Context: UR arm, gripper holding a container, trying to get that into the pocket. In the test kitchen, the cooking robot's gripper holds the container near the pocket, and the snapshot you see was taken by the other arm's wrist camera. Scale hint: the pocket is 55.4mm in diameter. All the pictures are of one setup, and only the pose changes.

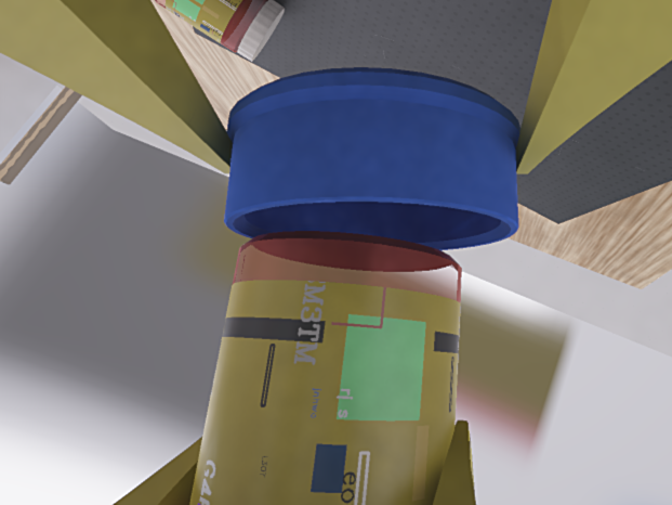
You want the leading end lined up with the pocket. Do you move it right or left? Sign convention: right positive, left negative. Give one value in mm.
+4.7
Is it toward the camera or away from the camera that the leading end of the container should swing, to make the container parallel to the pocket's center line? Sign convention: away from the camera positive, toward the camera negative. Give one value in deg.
-3
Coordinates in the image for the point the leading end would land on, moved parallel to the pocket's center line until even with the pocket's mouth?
(355,241)
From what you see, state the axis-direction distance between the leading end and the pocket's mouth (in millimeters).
3.3 mm

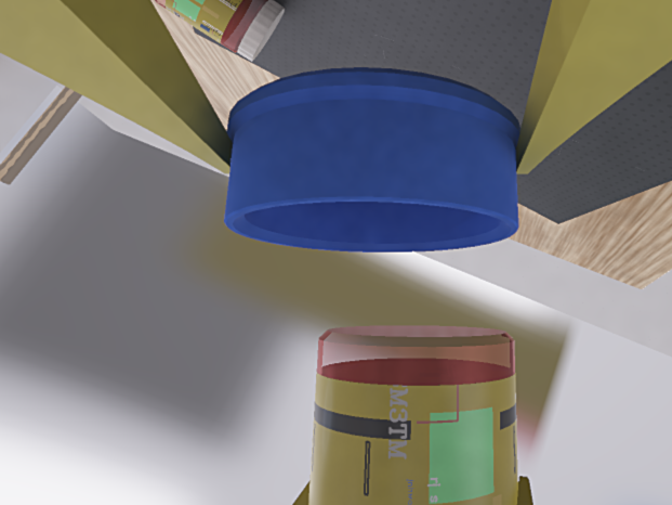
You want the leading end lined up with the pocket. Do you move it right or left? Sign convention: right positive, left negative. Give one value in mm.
-10.5
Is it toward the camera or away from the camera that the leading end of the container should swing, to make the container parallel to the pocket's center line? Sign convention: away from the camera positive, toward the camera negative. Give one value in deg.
+3
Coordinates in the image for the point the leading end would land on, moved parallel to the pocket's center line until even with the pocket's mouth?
(417,253)
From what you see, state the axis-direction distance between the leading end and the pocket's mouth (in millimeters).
20.8 mm

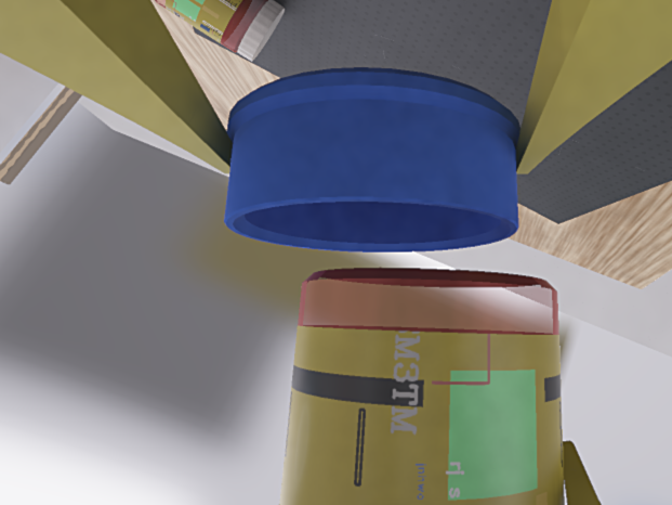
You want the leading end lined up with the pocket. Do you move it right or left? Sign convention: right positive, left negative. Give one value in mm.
-11.9
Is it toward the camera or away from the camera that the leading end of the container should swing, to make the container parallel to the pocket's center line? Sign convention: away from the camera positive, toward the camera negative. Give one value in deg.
+1
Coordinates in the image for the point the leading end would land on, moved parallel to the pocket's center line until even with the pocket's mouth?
(430,230)
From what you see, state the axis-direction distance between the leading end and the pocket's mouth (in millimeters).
10.4 mm

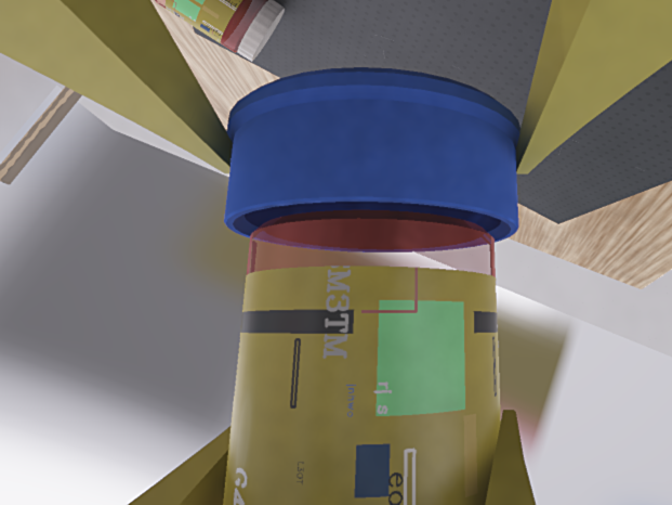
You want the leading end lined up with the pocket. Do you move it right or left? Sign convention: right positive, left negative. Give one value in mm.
0.0
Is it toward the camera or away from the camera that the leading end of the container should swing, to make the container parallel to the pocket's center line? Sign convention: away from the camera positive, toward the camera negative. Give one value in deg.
0
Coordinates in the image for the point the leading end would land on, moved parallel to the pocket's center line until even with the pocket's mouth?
(375,233)
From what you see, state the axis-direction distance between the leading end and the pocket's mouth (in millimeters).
0.1 mm

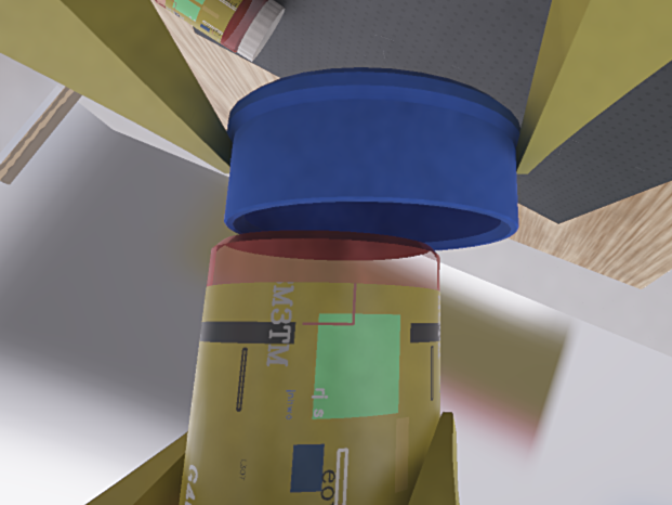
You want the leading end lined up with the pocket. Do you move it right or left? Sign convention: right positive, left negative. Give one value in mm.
+10.1
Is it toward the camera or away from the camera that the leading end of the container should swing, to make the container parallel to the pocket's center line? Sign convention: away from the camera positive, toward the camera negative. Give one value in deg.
0
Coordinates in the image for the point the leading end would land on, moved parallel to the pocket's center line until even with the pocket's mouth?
(331,240)
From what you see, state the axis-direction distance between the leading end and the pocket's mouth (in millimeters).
2.0 mm

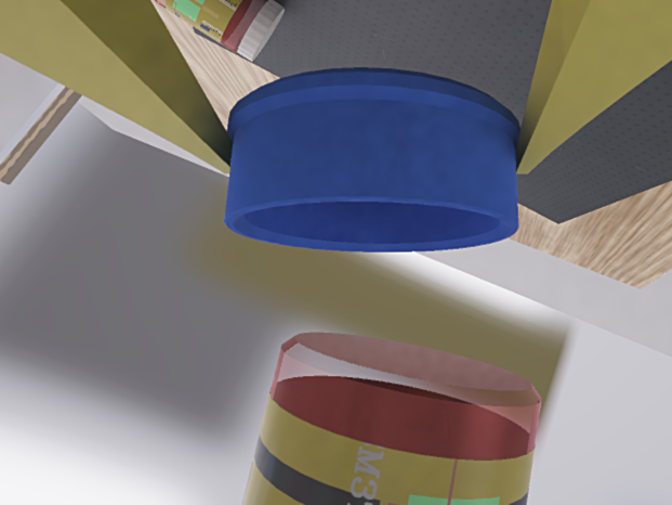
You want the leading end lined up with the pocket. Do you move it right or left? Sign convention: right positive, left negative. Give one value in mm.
-8.4
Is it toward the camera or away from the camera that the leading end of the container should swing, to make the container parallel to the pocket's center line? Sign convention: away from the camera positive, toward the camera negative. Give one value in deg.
+5
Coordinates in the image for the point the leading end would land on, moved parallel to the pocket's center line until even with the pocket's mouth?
(414,231)
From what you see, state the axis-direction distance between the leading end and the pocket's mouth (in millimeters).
26.0 mm
